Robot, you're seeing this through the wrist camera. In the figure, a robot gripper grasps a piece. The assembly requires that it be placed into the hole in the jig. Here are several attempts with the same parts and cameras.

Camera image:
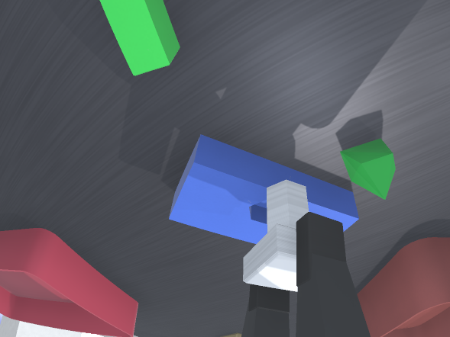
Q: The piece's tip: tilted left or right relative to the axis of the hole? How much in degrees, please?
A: 1 deg left
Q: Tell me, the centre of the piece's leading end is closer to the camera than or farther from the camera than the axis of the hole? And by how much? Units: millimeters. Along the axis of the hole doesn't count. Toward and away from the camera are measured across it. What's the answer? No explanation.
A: 13.4 mm closer
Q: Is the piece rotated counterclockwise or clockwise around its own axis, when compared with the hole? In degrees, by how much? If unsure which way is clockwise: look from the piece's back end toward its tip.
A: 0 deg
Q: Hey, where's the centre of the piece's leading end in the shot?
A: (286, 194)
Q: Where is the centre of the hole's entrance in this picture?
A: (268, 212)
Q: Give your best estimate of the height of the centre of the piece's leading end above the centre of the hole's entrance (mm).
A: 0.4

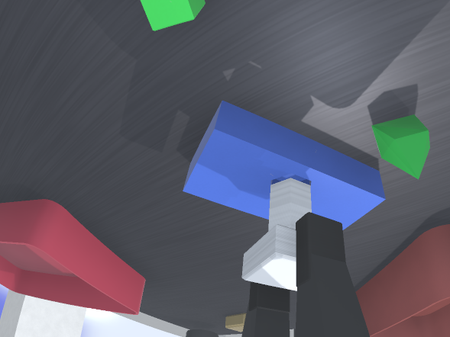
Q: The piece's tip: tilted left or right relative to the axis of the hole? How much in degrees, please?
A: 0 deg
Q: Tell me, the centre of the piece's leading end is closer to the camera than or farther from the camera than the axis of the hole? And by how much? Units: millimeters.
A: 0.1 mm closer
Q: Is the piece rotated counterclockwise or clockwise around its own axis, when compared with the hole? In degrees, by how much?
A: 0 deg
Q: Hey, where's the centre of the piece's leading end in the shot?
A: (290, 192)
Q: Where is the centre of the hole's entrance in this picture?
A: (290, 187)
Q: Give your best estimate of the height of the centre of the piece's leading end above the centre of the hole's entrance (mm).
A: 2.4

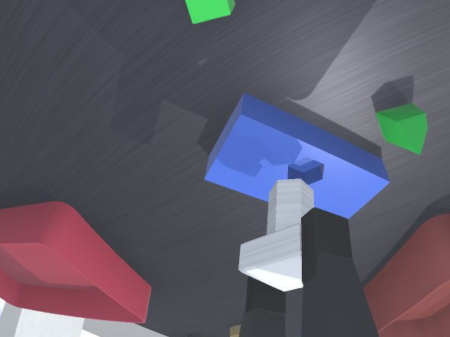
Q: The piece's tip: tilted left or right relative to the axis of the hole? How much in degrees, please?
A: 3 deg right
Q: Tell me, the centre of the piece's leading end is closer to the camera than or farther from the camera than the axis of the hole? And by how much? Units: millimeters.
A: 5.7 mm closer
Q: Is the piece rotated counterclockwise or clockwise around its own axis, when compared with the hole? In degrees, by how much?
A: 23 deg clockwise
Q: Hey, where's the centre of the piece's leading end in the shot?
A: (291, 191)
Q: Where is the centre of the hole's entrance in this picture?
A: (305, 172)
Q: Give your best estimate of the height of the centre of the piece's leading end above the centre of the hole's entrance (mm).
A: 16.6

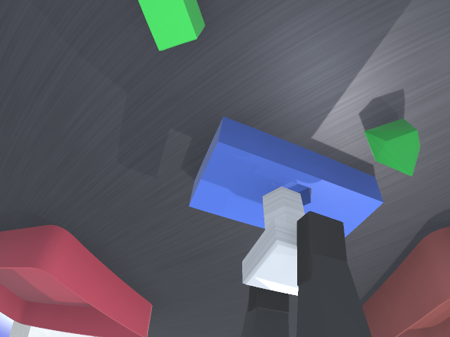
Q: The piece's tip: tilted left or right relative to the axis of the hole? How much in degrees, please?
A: 4 deg left
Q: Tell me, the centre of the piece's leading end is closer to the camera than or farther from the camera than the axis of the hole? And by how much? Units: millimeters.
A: 0.5 mm closer
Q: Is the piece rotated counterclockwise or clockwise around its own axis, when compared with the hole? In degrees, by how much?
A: 2 deg clockwise
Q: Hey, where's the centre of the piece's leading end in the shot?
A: (281, 203)
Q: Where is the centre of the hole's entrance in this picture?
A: (292, 196)
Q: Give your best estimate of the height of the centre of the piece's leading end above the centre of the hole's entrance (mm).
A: 4.0

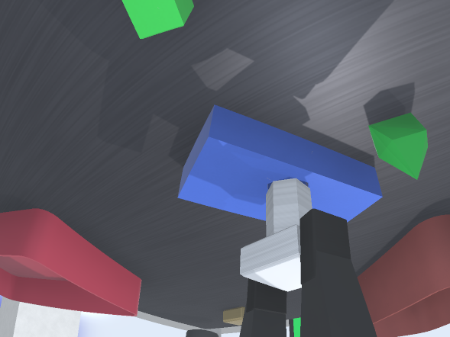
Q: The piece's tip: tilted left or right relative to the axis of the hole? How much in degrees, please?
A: 0 deg
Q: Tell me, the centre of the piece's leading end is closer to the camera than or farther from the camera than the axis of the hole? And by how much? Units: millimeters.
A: 0.0 mm
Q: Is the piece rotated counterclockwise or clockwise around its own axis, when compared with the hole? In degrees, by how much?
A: 20 deg clockwise
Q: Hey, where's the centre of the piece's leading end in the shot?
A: (287, 191)
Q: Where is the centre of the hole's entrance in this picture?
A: (287, 190)
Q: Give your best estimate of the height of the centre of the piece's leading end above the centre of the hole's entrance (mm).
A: 0.6

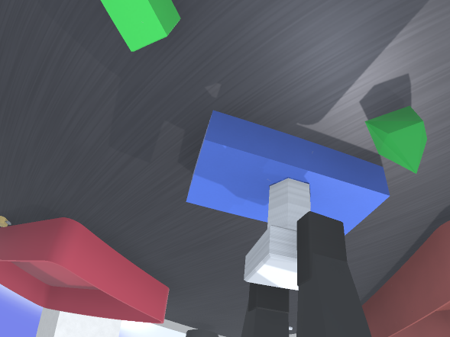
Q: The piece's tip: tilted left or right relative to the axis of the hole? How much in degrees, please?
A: 0 deg
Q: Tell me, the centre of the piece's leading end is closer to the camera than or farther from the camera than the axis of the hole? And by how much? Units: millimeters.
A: 0.1 mm closer
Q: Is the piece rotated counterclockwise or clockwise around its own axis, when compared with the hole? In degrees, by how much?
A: 1 deg clockwise
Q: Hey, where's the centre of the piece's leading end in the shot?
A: (290, 192)
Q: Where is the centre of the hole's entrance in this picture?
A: (290, 191)
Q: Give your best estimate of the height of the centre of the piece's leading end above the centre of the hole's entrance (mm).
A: 0.5

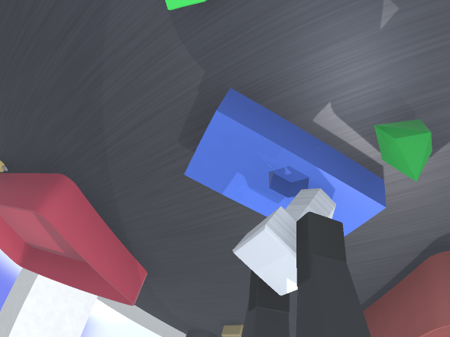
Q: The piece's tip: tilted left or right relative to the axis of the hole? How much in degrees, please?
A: 19 deg right
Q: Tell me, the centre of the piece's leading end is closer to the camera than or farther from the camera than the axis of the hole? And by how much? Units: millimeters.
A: 7.1 mm farther
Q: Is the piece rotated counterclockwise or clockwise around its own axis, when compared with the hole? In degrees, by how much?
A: 3 deg clockwise
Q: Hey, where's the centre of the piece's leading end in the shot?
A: (316, 204)
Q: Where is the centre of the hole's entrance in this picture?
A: (288, 182)
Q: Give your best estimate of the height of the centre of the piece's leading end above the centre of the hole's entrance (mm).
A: 3.5

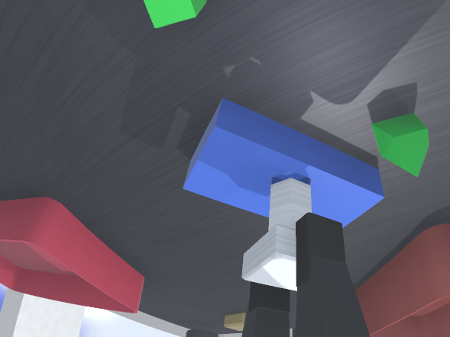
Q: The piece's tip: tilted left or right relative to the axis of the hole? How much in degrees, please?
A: 0 deg
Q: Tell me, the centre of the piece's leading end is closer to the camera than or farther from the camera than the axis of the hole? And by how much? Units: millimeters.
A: 0.0 mm
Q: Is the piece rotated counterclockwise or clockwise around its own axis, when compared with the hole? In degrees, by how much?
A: 0 deg
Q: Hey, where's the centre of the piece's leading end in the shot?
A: (290, 192)
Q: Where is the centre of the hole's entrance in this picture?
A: (290, 185)
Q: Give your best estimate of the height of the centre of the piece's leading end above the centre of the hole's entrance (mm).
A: 3.5
